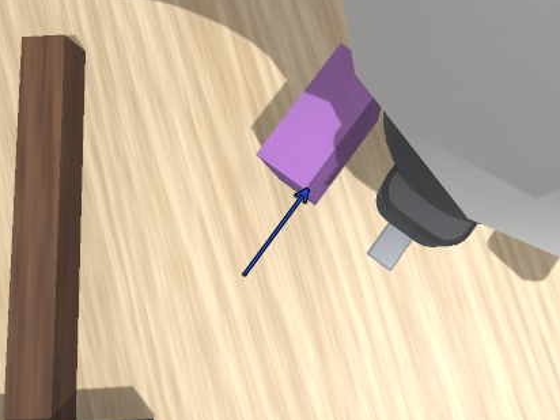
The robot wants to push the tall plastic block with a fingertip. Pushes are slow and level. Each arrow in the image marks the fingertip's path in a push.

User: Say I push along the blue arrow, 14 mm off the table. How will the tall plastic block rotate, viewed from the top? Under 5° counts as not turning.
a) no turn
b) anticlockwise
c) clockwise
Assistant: a
